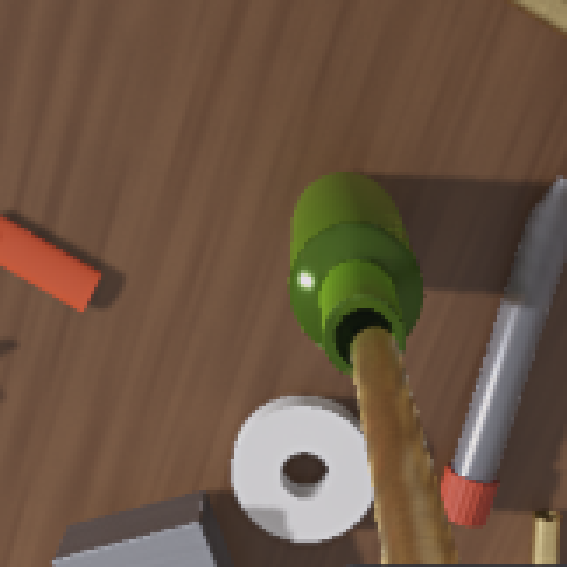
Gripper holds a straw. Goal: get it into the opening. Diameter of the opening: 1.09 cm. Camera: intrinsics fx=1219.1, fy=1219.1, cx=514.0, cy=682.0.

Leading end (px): (375, 351)
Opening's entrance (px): (364, 338)
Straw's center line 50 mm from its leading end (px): (396, 447)
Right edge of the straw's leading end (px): (399, 350)
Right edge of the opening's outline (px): (395, 337)
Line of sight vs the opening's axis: 14.7°
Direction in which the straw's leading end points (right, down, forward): [-0.16, -0.50, 0.85]

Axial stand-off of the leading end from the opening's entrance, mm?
Can't tell exactly from nearly end-on: roughly 0 to 17 mm. A look from the side would help.
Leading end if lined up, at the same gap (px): (367, 351)

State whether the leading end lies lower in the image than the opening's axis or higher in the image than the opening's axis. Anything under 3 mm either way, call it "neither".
neither

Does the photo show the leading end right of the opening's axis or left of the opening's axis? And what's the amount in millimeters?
Right, 1 mm

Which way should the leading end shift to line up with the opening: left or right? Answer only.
Left
